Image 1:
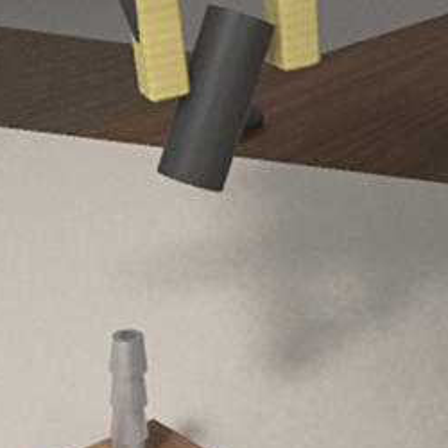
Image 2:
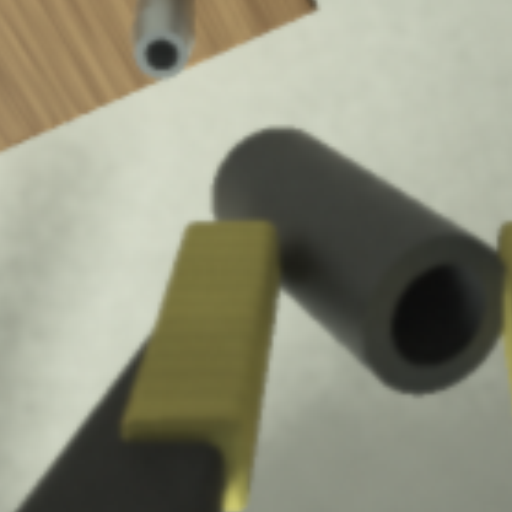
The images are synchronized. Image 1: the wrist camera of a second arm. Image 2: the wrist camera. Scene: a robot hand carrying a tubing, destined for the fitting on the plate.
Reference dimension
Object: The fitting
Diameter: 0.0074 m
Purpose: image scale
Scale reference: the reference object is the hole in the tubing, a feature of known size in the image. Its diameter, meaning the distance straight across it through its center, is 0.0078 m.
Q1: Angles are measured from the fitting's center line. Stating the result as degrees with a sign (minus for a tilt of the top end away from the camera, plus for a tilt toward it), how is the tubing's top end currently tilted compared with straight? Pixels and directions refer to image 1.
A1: -12°
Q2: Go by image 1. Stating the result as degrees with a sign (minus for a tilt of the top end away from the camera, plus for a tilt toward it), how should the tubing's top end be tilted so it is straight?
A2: +12°
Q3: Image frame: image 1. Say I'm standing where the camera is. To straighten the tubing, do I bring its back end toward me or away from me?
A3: Toward
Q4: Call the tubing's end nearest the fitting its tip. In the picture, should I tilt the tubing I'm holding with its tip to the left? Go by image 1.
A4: No
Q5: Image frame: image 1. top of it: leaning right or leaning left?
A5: right
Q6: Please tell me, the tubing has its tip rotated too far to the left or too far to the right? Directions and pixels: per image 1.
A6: Too far to the left.
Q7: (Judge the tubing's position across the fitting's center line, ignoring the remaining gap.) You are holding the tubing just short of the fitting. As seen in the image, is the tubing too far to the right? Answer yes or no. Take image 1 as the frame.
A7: Yes
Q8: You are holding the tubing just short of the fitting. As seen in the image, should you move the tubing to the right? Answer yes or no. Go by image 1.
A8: No
